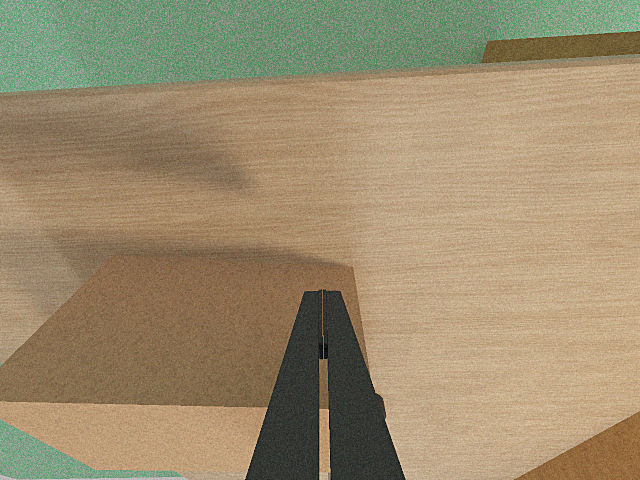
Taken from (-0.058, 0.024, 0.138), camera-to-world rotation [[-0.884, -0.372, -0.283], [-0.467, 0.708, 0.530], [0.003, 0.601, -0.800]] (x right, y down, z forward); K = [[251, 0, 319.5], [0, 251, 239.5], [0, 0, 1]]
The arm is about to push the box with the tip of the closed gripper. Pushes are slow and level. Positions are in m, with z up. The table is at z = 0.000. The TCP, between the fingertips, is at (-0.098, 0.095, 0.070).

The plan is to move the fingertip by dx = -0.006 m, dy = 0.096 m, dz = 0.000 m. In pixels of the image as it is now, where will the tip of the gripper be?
(257, 391)

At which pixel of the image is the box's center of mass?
(228, 364)

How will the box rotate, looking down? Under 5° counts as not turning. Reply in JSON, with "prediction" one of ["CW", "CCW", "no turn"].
{"prediction": "CW"}
